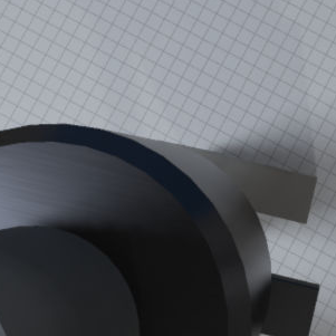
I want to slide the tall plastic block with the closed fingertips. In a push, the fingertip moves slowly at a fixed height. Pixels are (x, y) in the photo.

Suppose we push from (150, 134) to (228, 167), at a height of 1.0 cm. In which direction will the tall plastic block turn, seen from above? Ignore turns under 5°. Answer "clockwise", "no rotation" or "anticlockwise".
no rotation
